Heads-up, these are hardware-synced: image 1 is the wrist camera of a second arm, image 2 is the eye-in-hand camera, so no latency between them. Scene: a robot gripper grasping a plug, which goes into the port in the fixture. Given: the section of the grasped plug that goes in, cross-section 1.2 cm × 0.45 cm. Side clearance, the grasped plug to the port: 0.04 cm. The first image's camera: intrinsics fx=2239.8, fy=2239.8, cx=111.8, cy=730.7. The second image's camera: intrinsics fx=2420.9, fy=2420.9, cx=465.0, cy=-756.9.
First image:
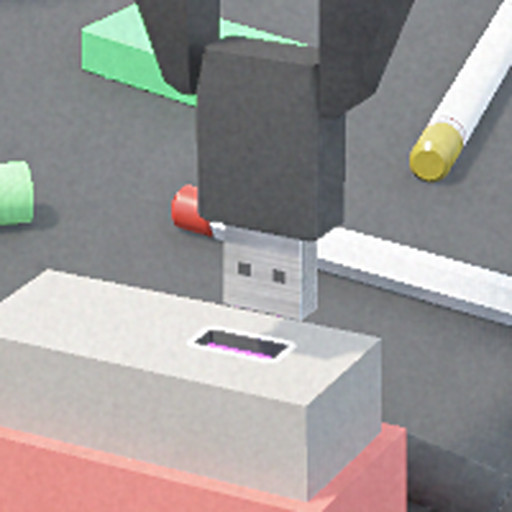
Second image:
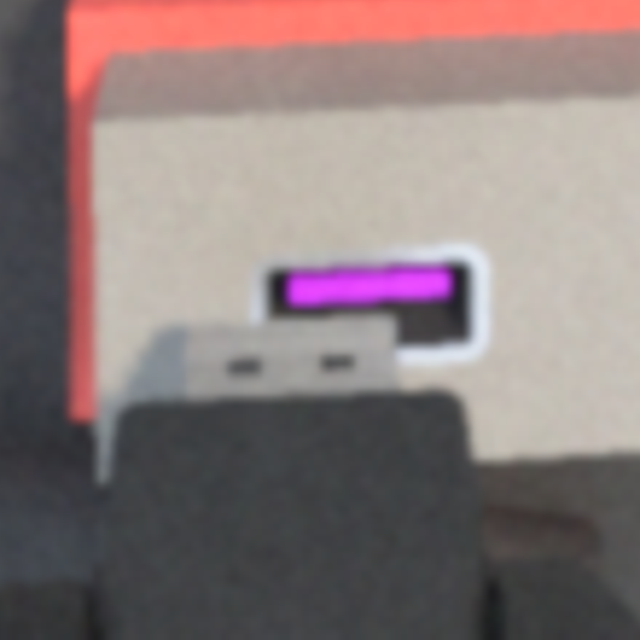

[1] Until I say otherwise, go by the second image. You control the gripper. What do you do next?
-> Swing the plug's tail end 3° toward the viewer, pivoting on its tip. Shift the plug 5 mm to the right. Then slide it straight in.
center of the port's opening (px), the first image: (241, 344)
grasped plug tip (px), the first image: (270, 307)
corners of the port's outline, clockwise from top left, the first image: (191, 343), (210, 328), (291, 345), (272, 361)
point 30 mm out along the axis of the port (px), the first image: (232, 133)
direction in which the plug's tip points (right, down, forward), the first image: [0.04, 0.83, 0.56]
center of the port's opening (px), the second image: (369, 307)
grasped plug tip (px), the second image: (291, 356)
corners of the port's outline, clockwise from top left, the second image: (264, 269), (473, 258), (474, 345), (265, 356)
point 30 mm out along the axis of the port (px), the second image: (396, 557)
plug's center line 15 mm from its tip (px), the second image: (291, 493)
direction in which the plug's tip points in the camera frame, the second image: [-0.08, -0.02, 1.00]
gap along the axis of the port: 7 mm
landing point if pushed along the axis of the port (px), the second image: (289, 310)
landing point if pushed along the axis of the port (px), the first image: (271, 351)

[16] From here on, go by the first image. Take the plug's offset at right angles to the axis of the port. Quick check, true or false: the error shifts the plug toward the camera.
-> True

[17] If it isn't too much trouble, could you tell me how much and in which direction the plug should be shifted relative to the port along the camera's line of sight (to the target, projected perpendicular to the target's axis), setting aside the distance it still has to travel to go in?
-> 3 mm away from the camera
